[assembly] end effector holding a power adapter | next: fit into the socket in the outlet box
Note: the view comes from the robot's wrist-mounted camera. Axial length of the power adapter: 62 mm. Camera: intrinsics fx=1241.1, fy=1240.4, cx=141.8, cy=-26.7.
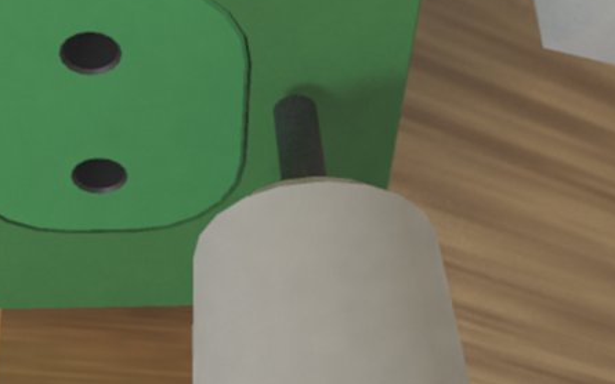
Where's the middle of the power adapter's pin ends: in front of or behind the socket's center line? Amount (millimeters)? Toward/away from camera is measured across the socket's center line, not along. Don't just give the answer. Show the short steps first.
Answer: Tip at (288, 166), socket at (95, 118)
Gap along the axis ≈ 2.2 mm
Pushed straight in, it lands at (286, 150)
Its miss has a component of 41.0 px away from the viewer
Scale that way ≈ 6.24 px/mm
Offset = 41.0 / 6.24 = 6.6 mm
=> Behind, 6.6 mm
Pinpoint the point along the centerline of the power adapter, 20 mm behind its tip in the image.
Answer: (309, 335)
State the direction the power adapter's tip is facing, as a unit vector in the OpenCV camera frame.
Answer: [-0.01, -0.67, 0.74]
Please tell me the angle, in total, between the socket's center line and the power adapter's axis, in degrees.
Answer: 0°
